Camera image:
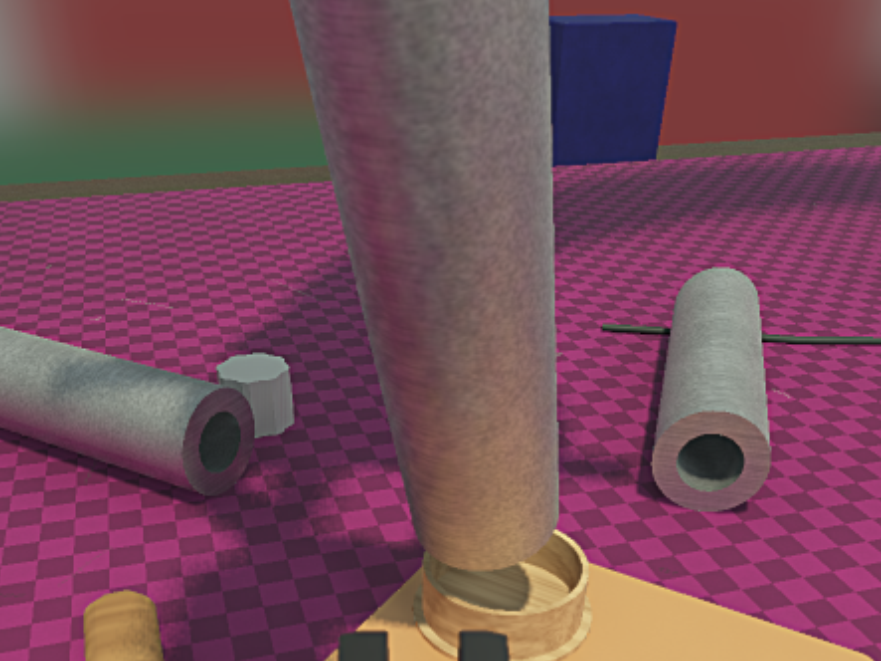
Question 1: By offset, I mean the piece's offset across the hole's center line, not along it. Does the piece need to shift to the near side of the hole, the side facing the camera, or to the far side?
far
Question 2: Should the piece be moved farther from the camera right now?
Yes
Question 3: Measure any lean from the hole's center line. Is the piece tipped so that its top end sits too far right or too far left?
left
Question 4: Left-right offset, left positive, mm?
4.7 mm
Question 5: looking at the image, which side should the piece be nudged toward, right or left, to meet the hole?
right
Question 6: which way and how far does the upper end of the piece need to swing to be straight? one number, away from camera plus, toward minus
+17.1°
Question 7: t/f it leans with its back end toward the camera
true
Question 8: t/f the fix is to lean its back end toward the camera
false
